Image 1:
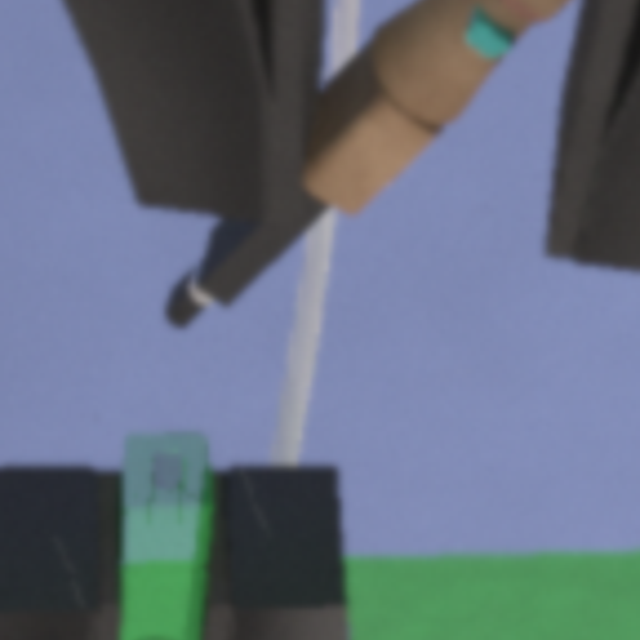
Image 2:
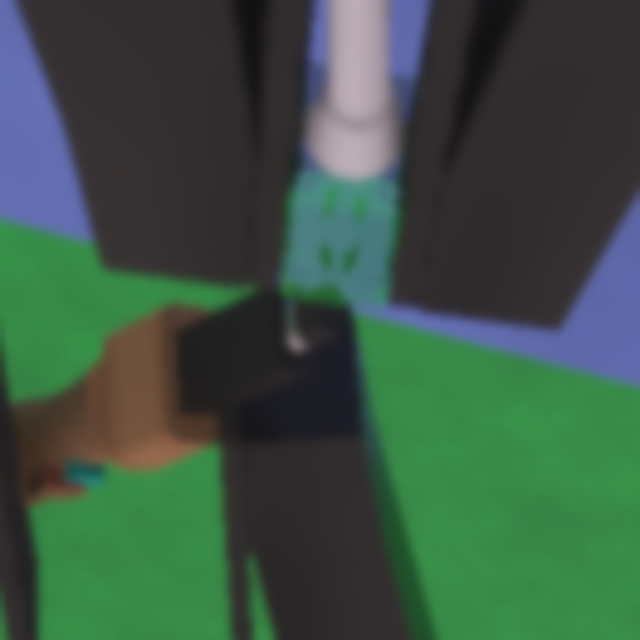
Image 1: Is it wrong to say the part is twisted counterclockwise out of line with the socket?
Yes
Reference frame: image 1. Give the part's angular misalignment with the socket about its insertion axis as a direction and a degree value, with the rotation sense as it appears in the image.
clockwise 10.8 deg
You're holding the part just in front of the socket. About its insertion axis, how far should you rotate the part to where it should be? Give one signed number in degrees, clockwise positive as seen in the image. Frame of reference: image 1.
-10.8°
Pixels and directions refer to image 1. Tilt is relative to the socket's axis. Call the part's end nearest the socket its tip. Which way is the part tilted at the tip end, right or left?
Left
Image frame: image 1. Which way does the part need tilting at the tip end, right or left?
Right
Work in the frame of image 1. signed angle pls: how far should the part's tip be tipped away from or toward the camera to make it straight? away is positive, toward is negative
-5.3°
